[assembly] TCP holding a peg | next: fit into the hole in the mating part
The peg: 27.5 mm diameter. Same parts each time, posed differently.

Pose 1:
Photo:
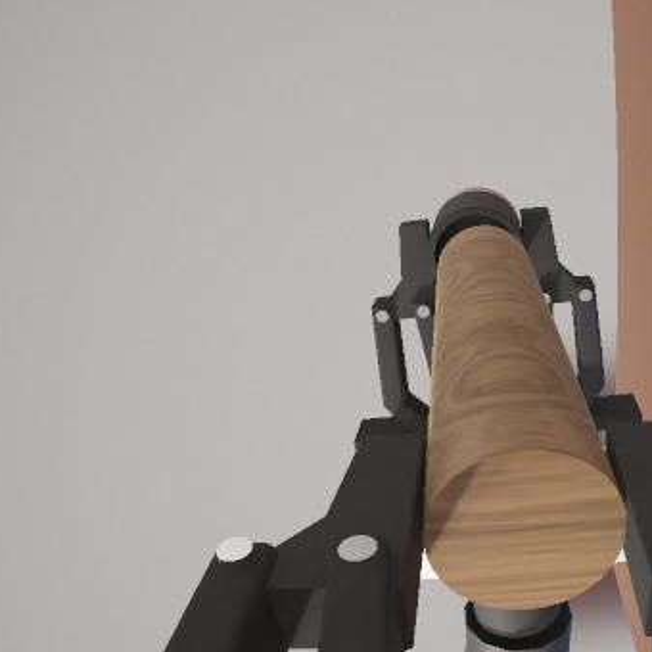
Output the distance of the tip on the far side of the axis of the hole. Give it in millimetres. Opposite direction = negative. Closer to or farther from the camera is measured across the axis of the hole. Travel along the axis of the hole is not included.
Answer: -1.8

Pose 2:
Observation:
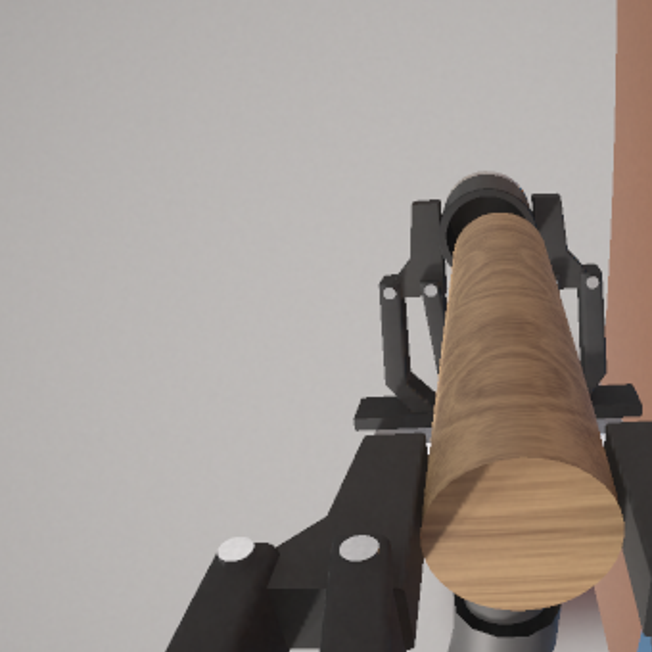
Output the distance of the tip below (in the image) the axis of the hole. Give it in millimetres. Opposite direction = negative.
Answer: -0.2

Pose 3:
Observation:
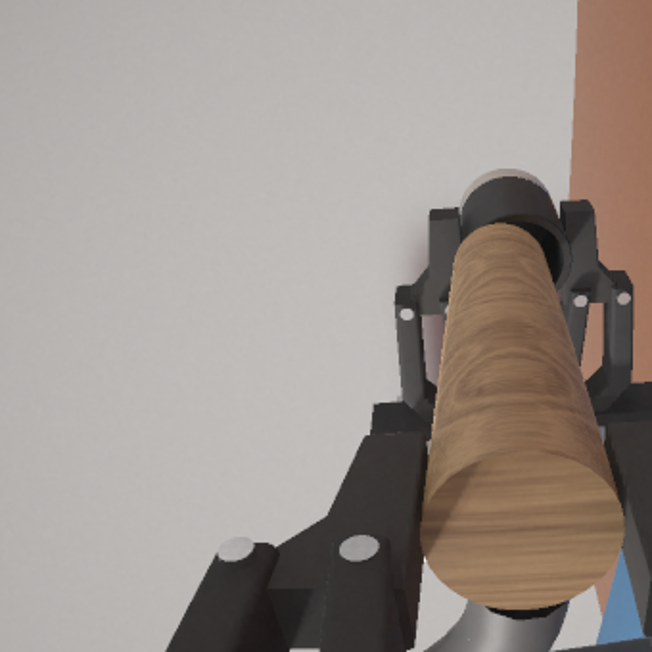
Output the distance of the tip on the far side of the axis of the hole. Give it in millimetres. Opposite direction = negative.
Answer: -1.2

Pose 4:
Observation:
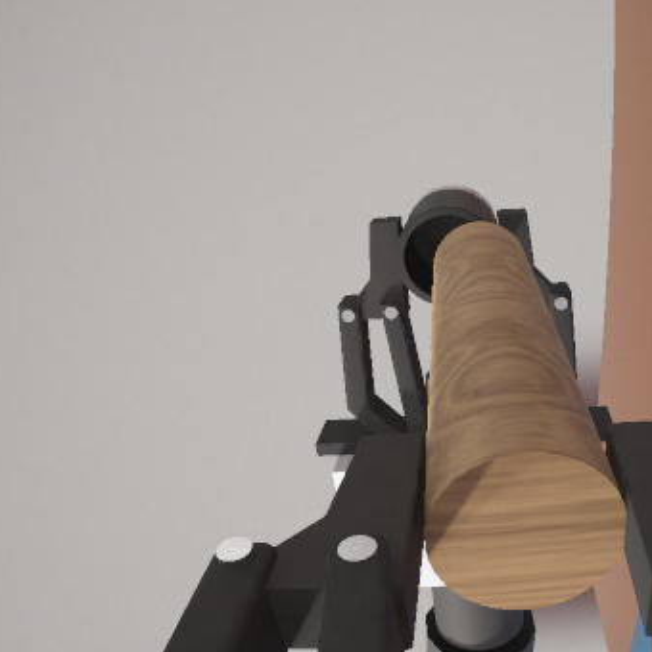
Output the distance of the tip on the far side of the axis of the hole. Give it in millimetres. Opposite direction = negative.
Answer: -1.7

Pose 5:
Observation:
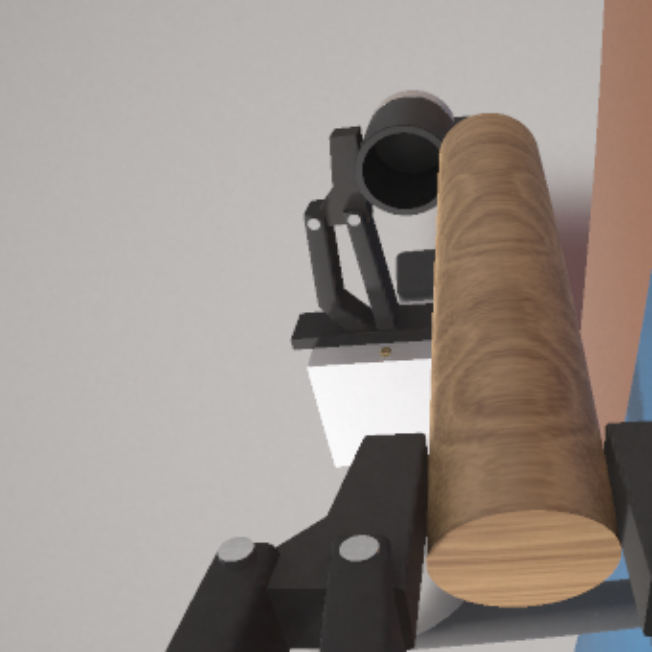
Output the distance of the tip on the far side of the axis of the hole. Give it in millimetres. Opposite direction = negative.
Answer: -19.1

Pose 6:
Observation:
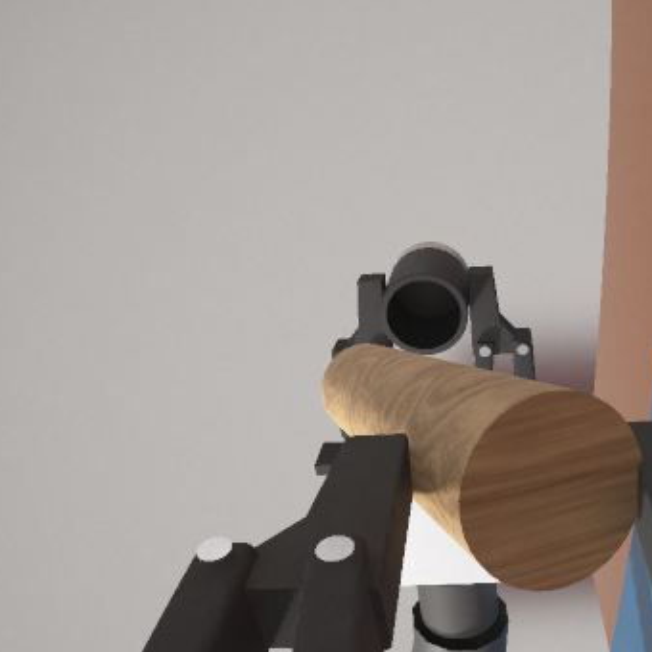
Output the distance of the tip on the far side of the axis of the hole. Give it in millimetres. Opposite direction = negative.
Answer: +5.0

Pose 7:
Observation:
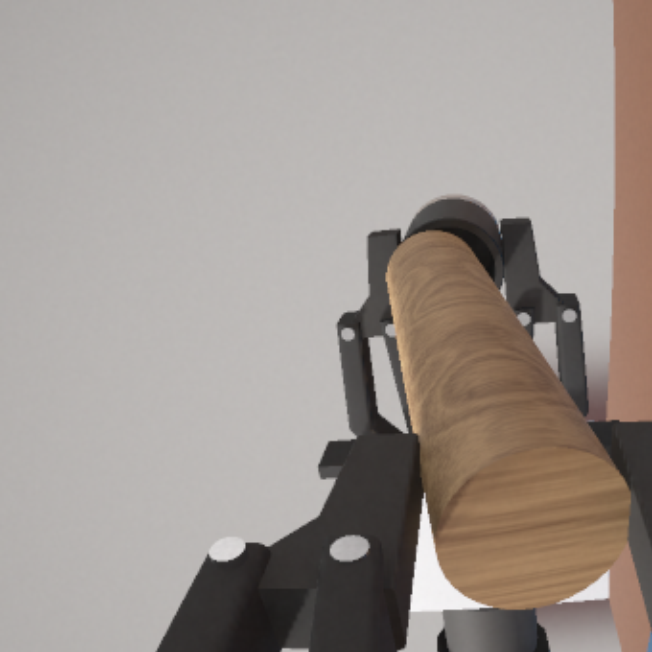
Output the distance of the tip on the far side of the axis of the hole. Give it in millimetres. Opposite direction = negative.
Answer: +1.4

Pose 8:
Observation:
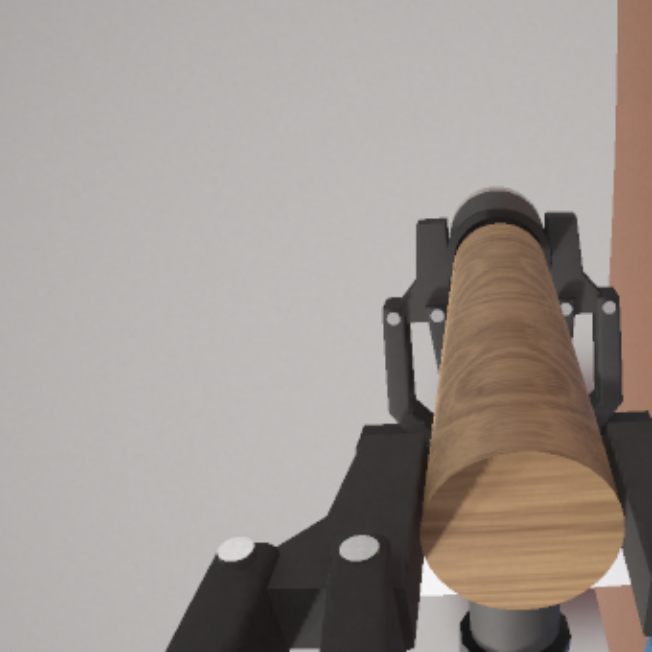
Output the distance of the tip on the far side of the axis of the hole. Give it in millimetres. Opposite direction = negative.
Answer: 0.0
